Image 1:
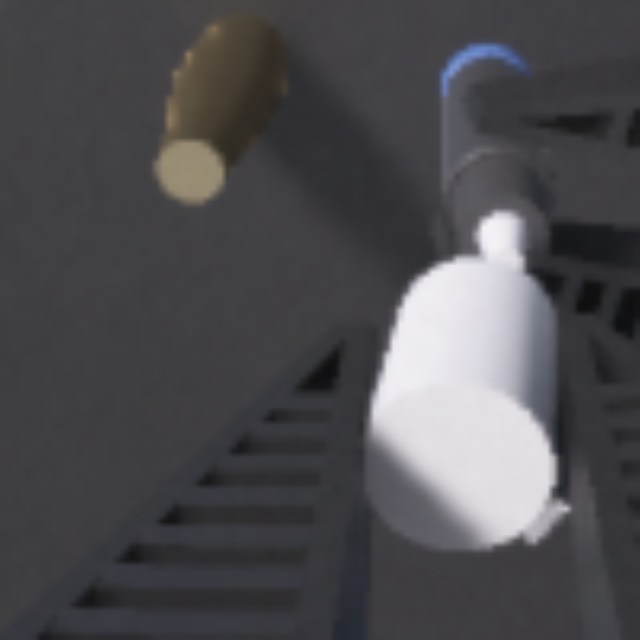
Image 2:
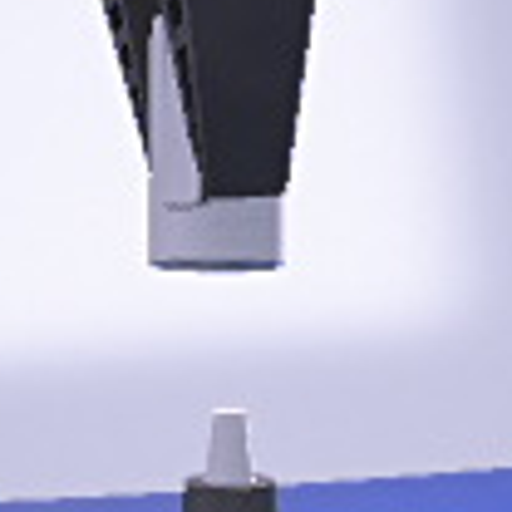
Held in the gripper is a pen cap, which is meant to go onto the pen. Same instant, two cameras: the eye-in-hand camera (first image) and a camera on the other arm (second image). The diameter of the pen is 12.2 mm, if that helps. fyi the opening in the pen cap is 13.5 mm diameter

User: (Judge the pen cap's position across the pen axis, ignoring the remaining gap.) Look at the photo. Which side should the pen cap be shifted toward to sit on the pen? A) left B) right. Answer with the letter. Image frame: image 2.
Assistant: B
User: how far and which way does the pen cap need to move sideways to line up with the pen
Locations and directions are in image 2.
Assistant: 1.6 mm right
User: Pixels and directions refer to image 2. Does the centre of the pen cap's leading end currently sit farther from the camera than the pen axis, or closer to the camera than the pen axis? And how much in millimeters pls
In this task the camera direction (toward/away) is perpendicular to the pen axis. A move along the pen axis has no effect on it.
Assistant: 3.3 mm farther
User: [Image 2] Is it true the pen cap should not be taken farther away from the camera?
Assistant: Yes
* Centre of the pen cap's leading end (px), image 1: (477, 330)
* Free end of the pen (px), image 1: (506, 263)
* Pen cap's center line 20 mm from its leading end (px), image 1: (464, 416)
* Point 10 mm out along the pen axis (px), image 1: (510, 298)
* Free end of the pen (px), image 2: (229, 410)
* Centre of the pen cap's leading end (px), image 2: (216, 267)
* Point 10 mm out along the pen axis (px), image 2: (229, 325)
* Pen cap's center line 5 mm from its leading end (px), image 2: (216, 225)
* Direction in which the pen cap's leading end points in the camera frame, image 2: [-0.01, 1.00, -0.01]
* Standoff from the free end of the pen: 16.8 mm
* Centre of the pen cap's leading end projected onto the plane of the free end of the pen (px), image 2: (216, 406)
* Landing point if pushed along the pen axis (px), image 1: (474, 269)
